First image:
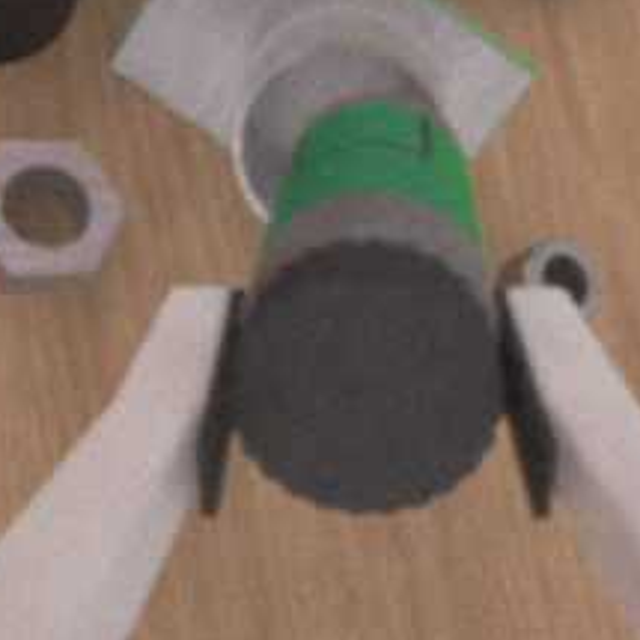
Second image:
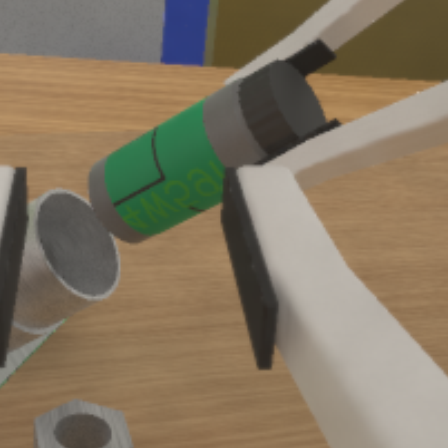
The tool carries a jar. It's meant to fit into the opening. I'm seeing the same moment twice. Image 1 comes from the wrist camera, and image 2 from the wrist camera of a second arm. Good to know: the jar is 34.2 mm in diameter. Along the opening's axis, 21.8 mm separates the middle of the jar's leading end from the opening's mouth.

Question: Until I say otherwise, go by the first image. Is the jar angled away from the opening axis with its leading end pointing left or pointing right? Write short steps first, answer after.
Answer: Leading end at [377, 177]
50 mm back along its center line: [370, 290]
If it were straight, that would be at [387, 291]
The difference has a component of 17.0 px left
At about 6.91 px/mm, that's 17.0 / 6.91 = 2.5 mm
Its rear end leans asin(2.5 / 50) = 3° that way, so its leading end points right
So: Right
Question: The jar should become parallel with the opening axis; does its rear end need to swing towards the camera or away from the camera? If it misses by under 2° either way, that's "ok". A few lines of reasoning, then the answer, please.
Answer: If it were straight, the jar would be seen about 19° from end-on
It's seen about 19° from end-on
Its rear end leans 19 - 19 = 0°
So: ok
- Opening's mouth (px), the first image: [342, 151]
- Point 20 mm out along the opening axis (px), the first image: [342, 183]
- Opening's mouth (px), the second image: [78, 243]
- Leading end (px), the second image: [116, 203]
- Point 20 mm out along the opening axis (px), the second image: [116, 221]
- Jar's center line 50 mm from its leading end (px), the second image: [222, 145]
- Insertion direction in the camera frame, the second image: [-0.71, 0.45, 0.55]
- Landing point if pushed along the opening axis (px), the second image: [76, 227]
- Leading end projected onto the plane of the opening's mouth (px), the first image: [373, 142]
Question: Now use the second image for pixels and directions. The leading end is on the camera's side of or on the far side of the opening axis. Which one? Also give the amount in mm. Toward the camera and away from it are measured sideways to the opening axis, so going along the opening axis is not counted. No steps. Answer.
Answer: Far side, 3.7 mm
